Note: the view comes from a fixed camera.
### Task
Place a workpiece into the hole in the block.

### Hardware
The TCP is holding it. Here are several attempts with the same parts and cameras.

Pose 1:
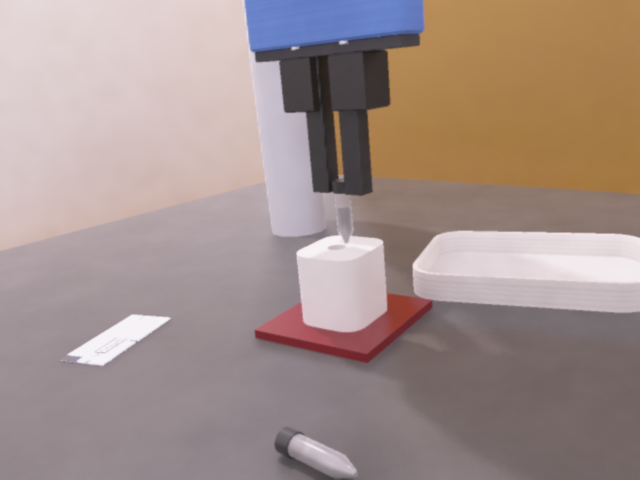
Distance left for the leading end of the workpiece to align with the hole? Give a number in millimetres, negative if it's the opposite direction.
6.1

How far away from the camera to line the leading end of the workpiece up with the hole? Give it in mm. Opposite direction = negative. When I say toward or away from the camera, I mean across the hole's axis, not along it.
2.4

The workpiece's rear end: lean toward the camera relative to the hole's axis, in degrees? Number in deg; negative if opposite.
0
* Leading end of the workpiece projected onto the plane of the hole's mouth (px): (346, 247)
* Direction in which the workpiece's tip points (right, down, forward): [0.09, 0.96, 0.27]

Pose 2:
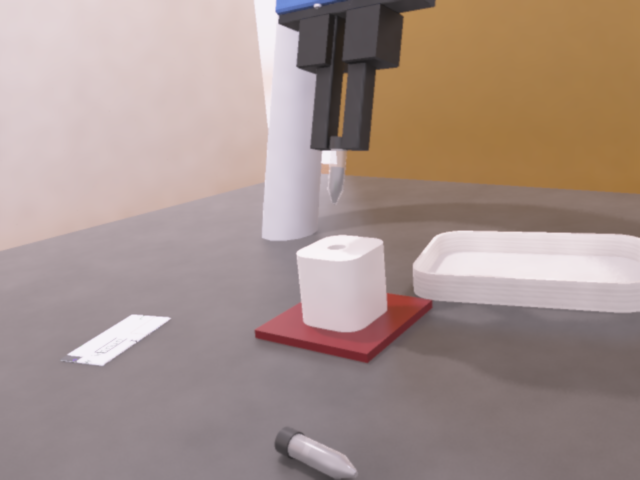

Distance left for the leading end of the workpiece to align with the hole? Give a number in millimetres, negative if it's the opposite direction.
0.6

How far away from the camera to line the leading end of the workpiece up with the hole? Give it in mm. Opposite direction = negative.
3.1

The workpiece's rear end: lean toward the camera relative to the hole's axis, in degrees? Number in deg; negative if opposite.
-13
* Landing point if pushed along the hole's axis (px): (337, 248)
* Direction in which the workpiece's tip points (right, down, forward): [-0.09, 1.00, 0.04]

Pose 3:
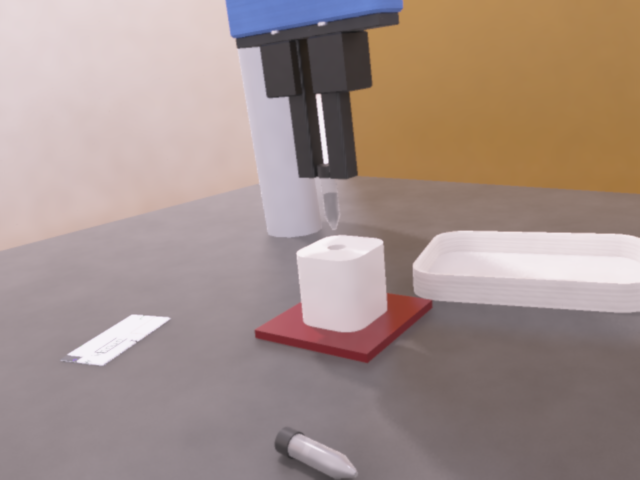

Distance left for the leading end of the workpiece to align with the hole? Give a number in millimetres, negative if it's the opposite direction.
-0.7

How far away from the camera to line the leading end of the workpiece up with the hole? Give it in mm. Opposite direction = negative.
3.0

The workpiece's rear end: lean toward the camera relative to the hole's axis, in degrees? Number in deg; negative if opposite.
0
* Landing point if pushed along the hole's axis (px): (335, 248)
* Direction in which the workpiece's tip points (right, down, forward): [0.12, 0.95, 0.27]

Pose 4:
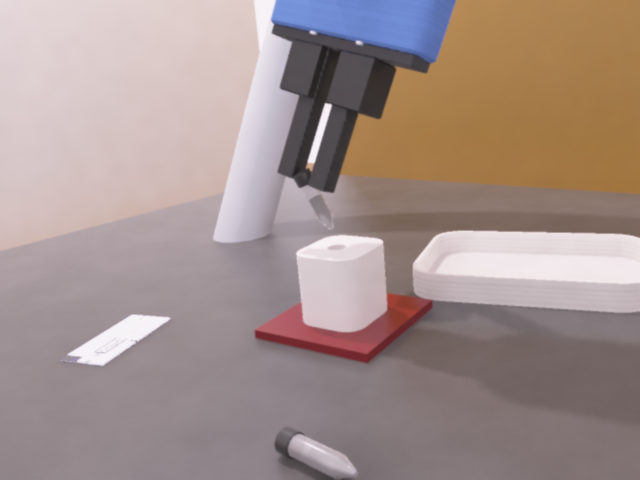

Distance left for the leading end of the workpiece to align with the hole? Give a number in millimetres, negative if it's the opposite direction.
-2.0

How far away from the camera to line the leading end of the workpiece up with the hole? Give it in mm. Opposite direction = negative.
-3.5

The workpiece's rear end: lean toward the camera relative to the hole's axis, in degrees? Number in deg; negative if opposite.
4
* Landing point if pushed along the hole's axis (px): (333, 245)
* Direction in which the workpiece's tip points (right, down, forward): [0.47, 0.83, 0.29]

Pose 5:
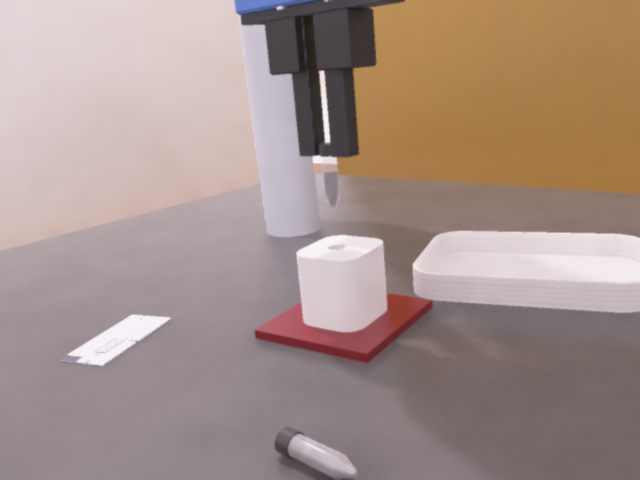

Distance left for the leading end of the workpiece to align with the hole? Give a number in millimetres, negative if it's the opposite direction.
0.0

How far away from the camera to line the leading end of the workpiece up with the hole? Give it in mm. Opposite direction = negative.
0.0

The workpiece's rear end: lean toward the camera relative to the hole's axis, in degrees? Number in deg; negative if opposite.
0
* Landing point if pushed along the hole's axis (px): (336, 247)
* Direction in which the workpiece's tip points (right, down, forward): [0.09, 0.96, 0.27]

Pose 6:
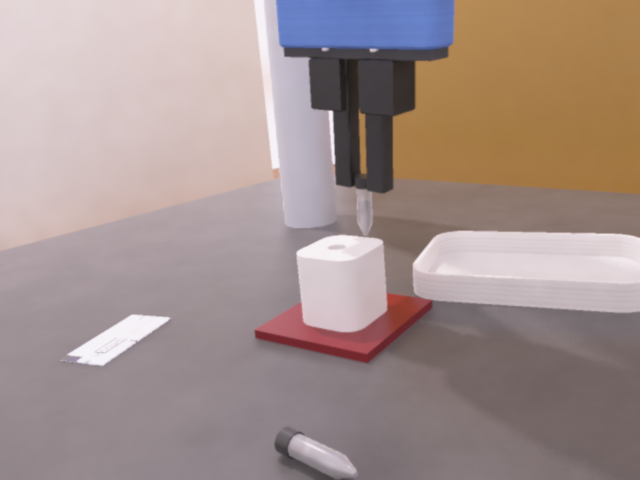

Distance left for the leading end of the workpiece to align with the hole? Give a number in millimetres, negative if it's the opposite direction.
18.3

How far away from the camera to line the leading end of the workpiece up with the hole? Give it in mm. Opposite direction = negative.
-21.9

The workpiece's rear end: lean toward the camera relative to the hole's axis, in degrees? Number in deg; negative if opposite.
6
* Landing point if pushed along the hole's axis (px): (365, 235)
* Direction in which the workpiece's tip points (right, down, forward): [0.05, 0.93, 0.37]

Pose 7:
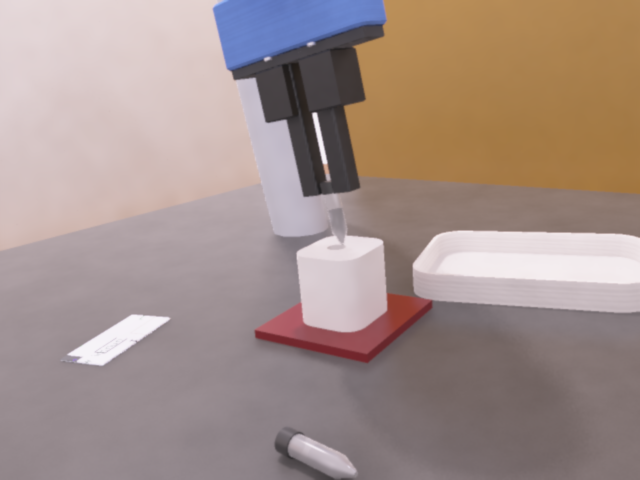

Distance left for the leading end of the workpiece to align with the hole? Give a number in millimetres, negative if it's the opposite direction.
3.7

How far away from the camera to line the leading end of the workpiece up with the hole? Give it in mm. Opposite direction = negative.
2.0

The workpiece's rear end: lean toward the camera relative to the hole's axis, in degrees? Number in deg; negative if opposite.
-5
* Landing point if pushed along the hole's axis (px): (342, 247)
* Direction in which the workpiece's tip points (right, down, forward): [0.21, 0.96, 0.18]

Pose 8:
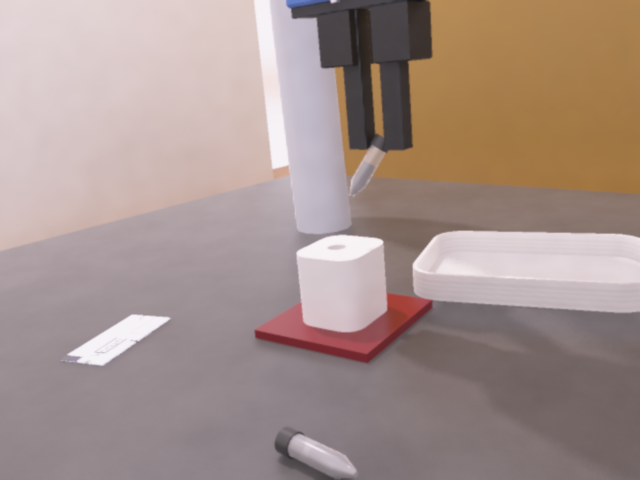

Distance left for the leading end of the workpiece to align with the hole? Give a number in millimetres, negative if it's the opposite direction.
11.2

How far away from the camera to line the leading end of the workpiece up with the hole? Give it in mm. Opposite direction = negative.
-1.5

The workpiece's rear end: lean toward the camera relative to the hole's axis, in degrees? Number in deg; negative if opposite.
-2
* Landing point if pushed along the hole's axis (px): (355, 245)
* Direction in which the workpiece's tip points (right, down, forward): [-0.49, 0.85, 0.21]
